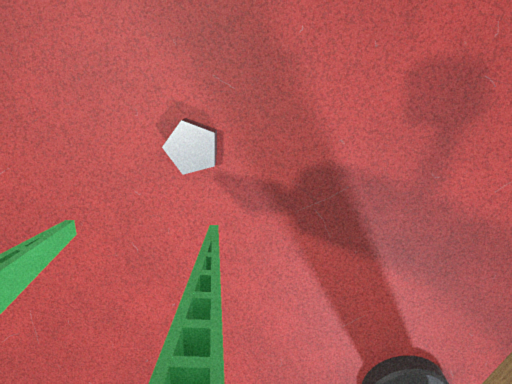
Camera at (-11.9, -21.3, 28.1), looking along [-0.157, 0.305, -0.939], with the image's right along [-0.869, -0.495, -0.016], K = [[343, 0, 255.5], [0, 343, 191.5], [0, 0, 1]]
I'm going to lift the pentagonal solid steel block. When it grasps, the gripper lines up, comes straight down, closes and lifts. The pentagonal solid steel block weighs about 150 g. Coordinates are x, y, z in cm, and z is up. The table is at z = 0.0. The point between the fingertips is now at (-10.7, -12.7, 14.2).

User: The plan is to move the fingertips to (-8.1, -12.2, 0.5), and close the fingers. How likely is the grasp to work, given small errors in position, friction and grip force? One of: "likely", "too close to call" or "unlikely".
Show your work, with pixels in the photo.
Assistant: Open fingertips: (129, 144) and (203, 147)
Their height above the table: 0.5 cm
Way in: a finger hits the pentagonal solid steel block at (205, 154).
Answer: unlikely
